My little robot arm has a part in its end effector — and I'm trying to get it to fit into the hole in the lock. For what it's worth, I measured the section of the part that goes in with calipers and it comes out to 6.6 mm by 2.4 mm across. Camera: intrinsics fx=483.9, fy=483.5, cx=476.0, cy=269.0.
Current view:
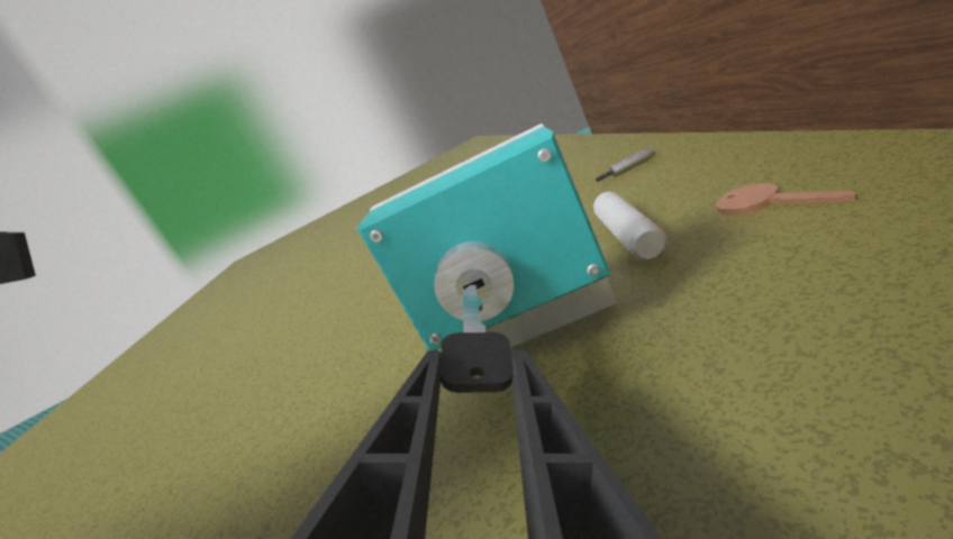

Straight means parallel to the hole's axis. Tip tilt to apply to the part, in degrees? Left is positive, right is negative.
-2°
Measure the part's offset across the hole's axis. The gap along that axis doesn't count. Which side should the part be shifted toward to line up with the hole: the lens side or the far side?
the far side
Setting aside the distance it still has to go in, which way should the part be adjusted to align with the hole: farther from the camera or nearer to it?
Farther
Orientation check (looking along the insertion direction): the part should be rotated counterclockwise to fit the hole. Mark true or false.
True
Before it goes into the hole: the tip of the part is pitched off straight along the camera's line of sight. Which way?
Toward the lens
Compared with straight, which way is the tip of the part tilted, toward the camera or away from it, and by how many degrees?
Toward the camera, 15°
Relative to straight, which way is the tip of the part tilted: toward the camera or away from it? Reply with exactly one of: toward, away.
toward
